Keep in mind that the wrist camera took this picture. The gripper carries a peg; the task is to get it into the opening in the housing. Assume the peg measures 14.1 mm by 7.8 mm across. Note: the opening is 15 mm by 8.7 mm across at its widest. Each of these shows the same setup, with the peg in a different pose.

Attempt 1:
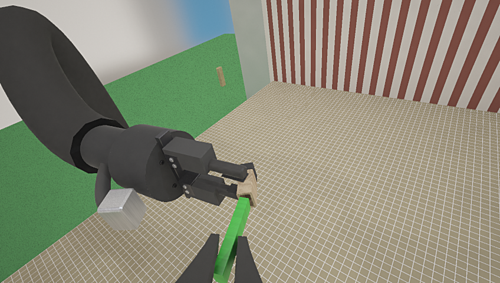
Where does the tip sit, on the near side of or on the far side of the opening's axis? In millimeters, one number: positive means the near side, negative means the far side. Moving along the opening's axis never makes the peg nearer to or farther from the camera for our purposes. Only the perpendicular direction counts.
1.4
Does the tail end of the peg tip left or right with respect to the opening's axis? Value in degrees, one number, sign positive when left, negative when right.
13
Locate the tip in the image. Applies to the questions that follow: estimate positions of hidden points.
[245, 203]
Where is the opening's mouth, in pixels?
[246, 200]
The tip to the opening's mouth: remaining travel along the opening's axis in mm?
3.5 mm

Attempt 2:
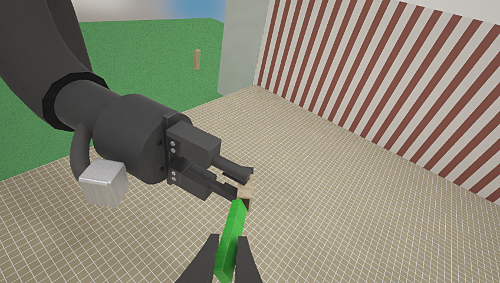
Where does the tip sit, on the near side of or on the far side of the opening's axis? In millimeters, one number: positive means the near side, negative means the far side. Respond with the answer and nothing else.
0.0
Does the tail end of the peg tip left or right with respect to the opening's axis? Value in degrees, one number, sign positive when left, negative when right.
7
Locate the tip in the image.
[239, 205]
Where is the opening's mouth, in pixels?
[243, 204]
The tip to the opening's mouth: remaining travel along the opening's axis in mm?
1.2 mm

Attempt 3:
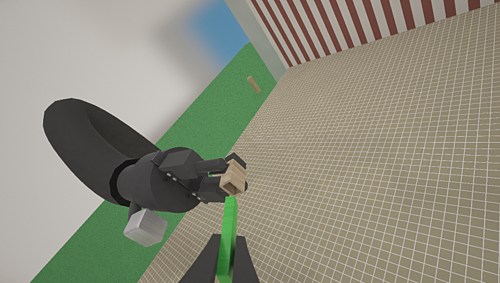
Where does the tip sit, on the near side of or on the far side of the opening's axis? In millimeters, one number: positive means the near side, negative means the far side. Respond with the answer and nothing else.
-1.3
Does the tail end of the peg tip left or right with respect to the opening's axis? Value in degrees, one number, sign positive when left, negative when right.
-1
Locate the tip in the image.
[232, 201]
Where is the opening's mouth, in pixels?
[231, 189]
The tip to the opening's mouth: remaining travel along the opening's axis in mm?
12.2 mm

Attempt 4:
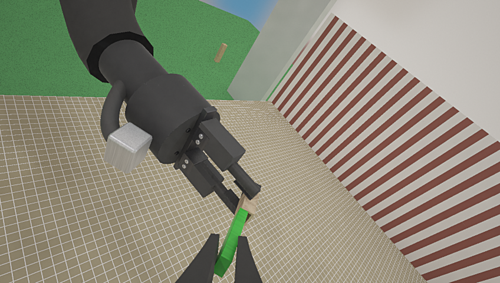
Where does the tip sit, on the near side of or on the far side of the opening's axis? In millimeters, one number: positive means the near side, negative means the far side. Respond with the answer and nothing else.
3.8
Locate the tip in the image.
[240, 215]
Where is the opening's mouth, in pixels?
[243, 217]
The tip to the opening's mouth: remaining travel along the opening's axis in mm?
2.6 mm

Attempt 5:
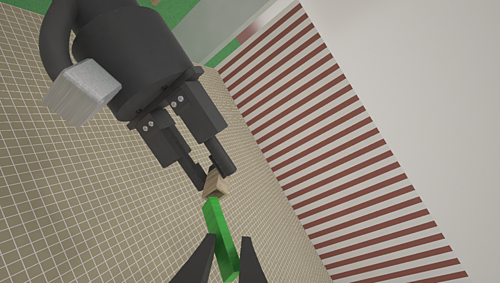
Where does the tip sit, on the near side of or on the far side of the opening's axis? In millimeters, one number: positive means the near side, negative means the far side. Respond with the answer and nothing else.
-4.3
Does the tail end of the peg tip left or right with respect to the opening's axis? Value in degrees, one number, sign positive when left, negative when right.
-25
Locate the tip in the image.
[209, 202]
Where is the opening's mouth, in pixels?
[214, 196]
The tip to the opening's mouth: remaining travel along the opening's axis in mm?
4.0 mm

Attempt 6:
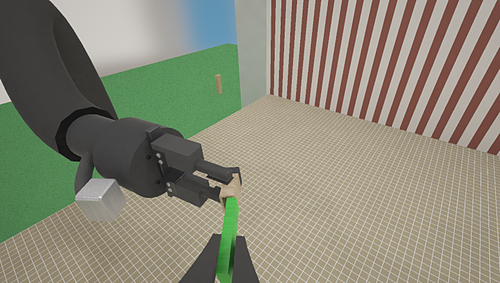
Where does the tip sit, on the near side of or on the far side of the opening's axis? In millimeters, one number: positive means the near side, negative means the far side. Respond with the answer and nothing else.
2.6
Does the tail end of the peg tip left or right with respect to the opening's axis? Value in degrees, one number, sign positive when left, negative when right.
-2
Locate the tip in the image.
[233, 203]
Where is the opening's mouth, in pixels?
[228, 203]
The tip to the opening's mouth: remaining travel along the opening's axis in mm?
0.8 mm

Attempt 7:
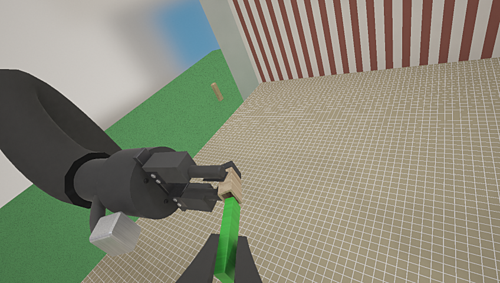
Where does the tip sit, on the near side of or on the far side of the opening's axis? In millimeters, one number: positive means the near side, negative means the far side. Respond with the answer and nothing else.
-3.7
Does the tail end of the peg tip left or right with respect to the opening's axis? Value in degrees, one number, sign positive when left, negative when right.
5
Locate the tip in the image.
[232, 203]
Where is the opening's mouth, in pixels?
[230, 199]
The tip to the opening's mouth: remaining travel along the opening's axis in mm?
1.2 mm
